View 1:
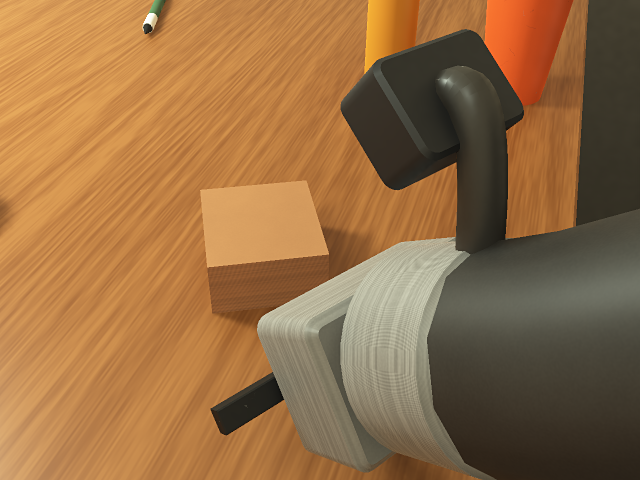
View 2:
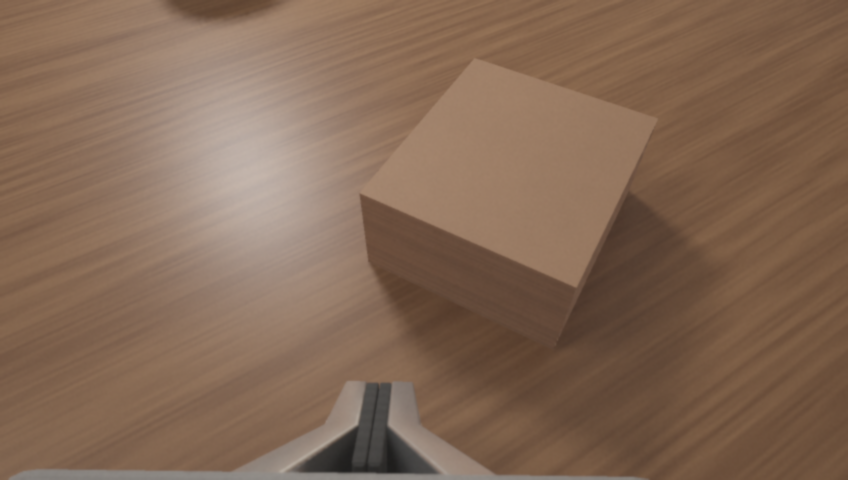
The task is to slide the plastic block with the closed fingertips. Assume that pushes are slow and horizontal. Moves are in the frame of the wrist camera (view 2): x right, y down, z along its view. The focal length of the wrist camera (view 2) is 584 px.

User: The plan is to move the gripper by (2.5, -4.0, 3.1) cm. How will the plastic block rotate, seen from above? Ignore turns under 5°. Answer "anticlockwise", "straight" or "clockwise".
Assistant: straight

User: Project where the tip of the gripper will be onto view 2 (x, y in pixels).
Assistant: (481, 223)

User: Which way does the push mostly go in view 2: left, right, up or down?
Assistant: up

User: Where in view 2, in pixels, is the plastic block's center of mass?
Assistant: (510, 191)
